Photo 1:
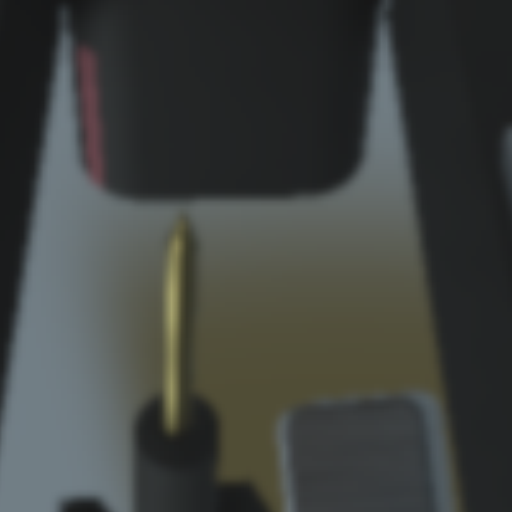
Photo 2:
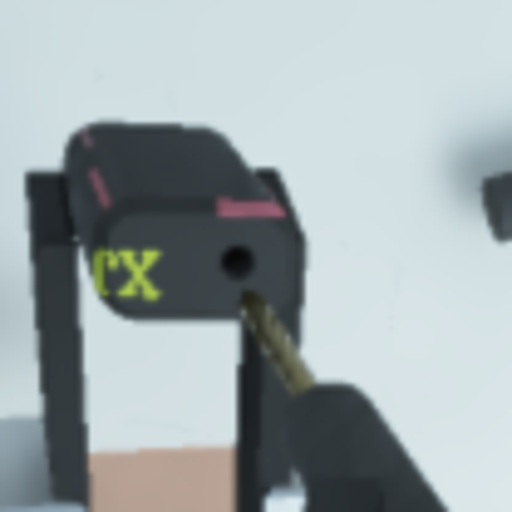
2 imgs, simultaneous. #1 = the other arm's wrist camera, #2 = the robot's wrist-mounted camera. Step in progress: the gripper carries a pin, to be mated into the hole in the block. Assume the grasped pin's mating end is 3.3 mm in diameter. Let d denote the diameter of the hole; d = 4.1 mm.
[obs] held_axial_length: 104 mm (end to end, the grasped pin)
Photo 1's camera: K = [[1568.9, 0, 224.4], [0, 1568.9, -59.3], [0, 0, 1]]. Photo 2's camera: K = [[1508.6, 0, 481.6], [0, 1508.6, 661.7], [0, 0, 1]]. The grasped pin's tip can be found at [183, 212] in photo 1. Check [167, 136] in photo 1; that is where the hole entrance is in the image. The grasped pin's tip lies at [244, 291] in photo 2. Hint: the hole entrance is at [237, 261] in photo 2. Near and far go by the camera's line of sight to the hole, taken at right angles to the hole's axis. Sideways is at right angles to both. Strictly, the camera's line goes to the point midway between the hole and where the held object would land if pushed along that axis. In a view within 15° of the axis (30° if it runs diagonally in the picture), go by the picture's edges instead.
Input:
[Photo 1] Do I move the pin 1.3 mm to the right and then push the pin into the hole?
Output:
Not yet. That move goes the wrong way. Move the pin 1.3 mm to the left. Then guide it straight in.
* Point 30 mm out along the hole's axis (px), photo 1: [172, 311]
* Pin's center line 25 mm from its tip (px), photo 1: [179, 350]
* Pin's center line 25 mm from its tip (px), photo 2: [291, 366]
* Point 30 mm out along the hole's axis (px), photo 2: [284, 339]
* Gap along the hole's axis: 11.9 mm
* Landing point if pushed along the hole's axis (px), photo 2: [227, 262]
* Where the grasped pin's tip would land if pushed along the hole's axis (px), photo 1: [181, 136]
